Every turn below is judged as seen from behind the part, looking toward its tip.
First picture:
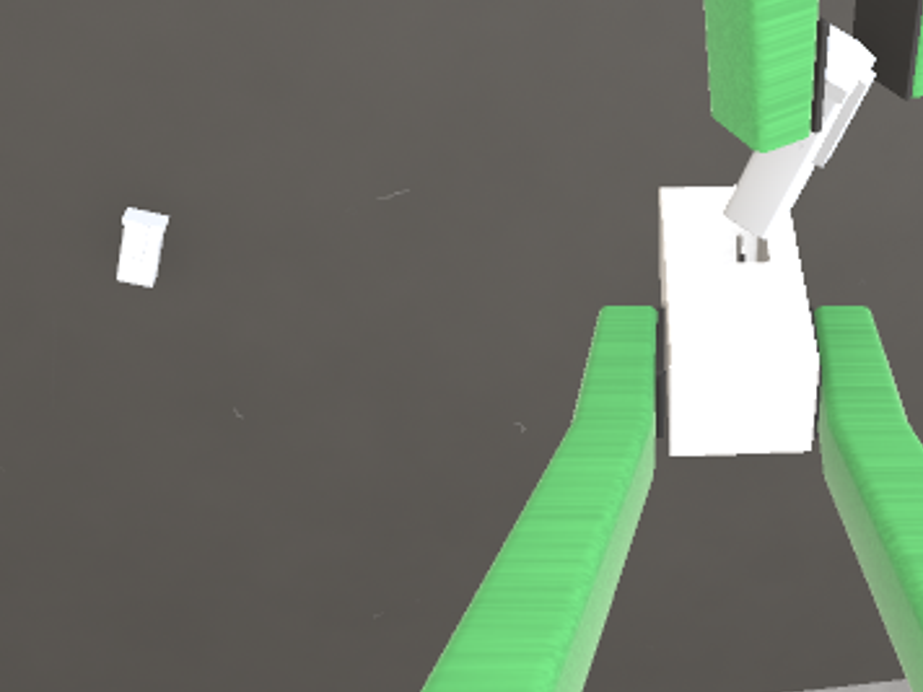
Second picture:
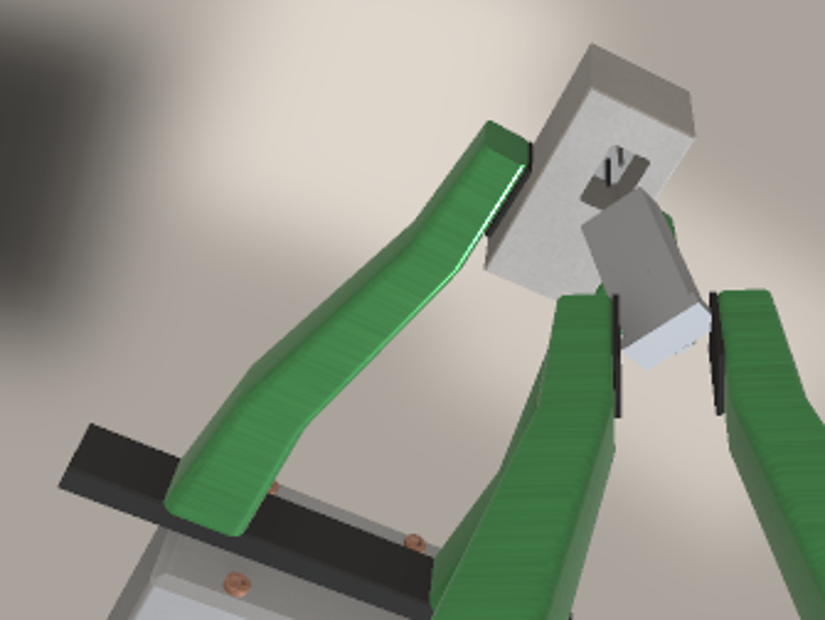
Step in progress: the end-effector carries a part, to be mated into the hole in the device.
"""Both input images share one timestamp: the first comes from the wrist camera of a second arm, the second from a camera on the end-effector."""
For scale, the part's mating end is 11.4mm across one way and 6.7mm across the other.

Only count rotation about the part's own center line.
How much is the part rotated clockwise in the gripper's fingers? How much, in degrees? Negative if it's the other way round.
-30
